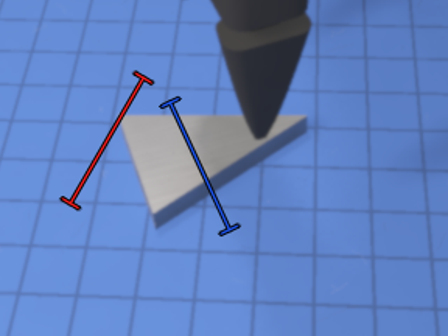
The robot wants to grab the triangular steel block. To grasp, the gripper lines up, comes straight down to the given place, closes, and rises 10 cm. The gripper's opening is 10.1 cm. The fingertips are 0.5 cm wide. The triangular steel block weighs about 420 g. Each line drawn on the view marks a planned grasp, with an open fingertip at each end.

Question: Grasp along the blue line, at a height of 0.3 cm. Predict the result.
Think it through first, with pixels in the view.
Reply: Open fingertips: (170, 102) and (229, 229)
Way in: clear.
The fingers overlap it by 1.1 cm from their tips.
Width at the pads: 5.2 cm
Once gripped, the pads press on it about 20° from head-on.
Weight: about 420 g
Center of mass: (194, 154), 0.2 cm horizontally from the middle of where it's gripped
The pads can hold that.
Answer: It's held firmly, and lifts cleanly.
